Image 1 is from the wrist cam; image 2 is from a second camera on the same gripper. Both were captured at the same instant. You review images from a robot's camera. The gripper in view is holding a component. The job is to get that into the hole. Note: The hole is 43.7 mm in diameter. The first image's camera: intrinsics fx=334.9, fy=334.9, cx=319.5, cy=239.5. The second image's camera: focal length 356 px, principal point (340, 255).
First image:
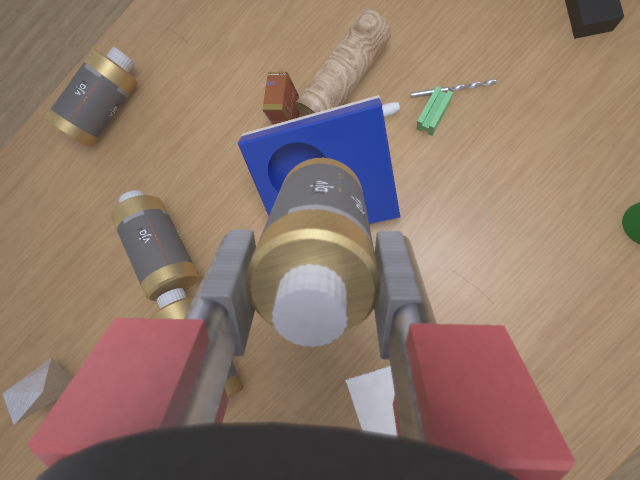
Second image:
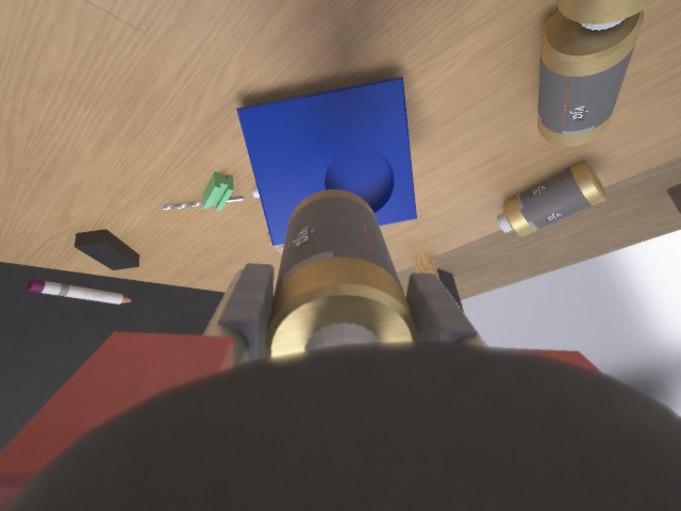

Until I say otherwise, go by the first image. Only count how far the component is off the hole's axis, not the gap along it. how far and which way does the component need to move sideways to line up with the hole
15.4 mm left
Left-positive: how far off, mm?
-15.4 mm
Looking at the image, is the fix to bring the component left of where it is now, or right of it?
The fix is to bring it left.
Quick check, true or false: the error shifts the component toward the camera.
True
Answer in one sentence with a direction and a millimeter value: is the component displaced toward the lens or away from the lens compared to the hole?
It is displaced 16.3 mm toward the lens.
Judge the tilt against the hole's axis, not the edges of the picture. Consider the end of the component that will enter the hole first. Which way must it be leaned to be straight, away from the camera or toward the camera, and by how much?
Toward the camera, 6°
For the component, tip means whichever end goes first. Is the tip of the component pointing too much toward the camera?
No
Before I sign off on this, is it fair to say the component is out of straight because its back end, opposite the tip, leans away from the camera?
No
